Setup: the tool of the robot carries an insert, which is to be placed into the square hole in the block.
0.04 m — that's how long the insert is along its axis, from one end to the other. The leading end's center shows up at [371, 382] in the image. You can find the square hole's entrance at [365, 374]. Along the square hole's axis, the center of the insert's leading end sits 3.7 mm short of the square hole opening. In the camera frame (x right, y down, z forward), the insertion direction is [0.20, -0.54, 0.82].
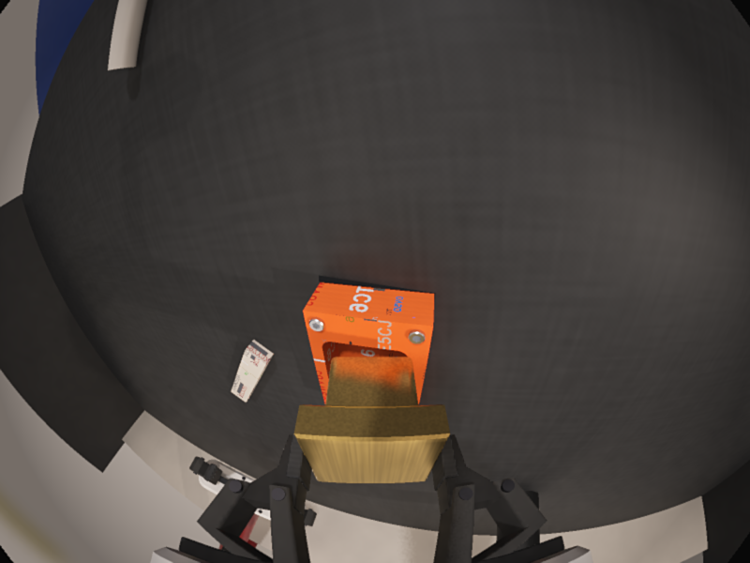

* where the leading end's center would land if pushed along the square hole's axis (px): [373, 375]
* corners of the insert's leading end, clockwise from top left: [330, 356], [413, 356], [406, 401], [337, 401]
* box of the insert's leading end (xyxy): [330, 356, 413, 401]
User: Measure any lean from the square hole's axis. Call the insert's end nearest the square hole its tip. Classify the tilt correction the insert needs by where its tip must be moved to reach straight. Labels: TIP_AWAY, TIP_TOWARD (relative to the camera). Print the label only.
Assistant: TIP_TOWARD
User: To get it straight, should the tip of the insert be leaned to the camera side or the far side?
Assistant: Lean it 3° to the camera side.
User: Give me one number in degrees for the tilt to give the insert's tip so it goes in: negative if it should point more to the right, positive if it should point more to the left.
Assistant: -11°
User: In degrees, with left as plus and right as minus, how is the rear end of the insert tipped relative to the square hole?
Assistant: -11°
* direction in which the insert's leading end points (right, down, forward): [0.00, -0.53, 0.85]
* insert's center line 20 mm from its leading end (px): [371, 420]
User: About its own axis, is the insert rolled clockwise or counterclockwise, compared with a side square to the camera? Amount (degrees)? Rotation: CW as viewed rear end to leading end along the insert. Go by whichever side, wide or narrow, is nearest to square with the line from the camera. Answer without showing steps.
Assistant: 0°
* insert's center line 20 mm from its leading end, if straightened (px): [361, 420]
